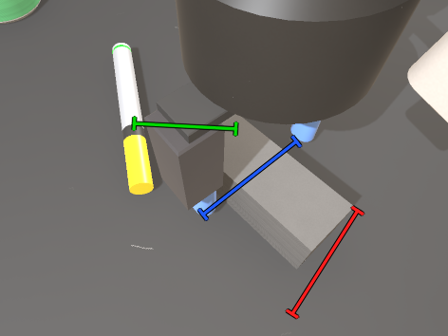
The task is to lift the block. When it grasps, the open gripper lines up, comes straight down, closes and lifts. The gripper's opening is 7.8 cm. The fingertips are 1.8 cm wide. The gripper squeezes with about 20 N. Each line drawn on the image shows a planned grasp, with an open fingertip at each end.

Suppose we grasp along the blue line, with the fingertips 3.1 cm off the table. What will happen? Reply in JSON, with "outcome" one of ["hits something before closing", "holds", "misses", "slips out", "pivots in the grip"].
{"outcome": "holds"}
